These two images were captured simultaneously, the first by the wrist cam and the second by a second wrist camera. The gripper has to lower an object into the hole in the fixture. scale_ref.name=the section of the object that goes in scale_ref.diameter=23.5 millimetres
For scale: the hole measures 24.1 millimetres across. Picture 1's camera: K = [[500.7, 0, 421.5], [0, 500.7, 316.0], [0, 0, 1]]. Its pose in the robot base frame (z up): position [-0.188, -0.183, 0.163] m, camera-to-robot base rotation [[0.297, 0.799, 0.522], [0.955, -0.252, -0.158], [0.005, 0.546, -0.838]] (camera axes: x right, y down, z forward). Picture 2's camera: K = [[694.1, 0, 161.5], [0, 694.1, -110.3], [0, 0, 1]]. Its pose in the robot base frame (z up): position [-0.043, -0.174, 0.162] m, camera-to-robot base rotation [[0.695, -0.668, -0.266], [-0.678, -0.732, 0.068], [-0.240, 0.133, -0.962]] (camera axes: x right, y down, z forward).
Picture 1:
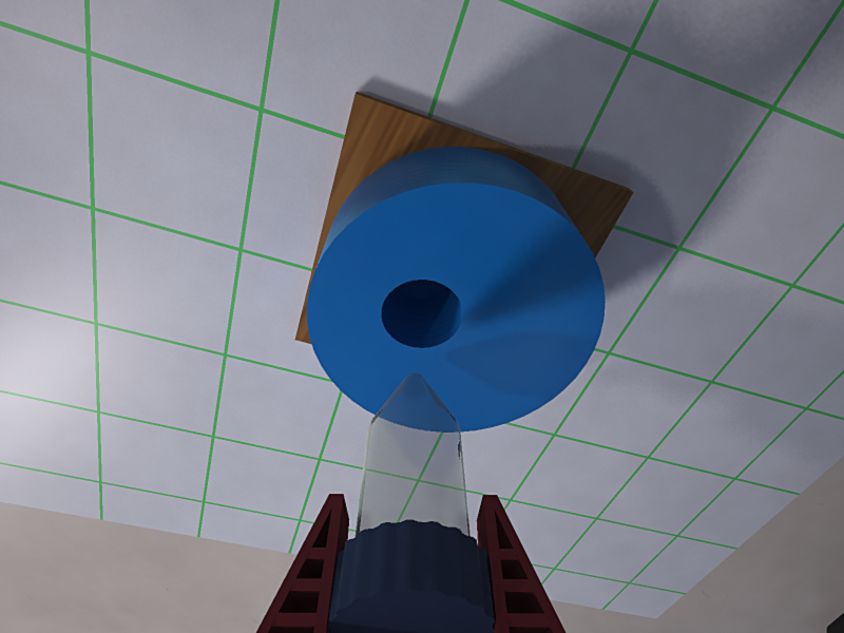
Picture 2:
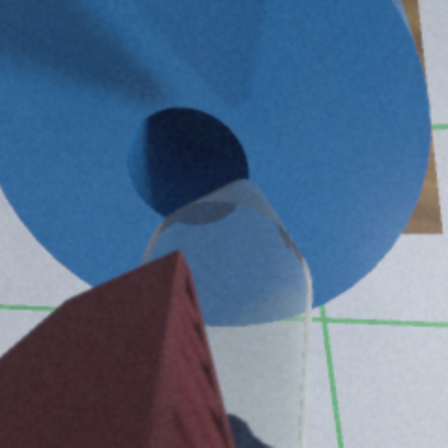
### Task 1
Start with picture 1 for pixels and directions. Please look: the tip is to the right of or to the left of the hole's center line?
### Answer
Left
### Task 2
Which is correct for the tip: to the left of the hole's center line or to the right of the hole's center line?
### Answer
Left
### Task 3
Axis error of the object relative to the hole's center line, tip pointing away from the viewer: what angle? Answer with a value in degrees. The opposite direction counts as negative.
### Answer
0
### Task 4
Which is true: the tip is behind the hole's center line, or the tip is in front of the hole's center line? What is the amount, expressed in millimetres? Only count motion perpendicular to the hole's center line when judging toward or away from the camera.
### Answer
Behind, 13.4 mm
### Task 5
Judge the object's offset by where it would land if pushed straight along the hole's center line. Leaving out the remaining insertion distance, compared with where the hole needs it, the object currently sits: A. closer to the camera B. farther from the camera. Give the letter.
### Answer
B
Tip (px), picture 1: (414, 380)
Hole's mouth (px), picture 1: (421, 315)
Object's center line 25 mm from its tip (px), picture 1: (413, 447)
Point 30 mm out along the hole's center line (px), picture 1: (422, 381)
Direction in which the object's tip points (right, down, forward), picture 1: [-0.01, -0.55, 0.84]
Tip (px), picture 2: (245, 195)
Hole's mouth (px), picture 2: (186, 166)
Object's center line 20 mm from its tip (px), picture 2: (227, 275)
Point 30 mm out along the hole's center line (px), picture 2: (145, 269)
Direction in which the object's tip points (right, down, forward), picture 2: [0.24, -0.13, 0.96]
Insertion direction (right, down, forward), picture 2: [0.24, -0.13, 0.96]
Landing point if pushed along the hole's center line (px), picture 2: (254, 154)
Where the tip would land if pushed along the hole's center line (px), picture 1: (414, 351)
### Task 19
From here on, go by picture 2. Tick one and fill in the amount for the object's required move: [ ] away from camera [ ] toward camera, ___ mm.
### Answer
Away from camera, 7.5 mm
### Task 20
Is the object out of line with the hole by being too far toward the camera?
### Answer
Yes
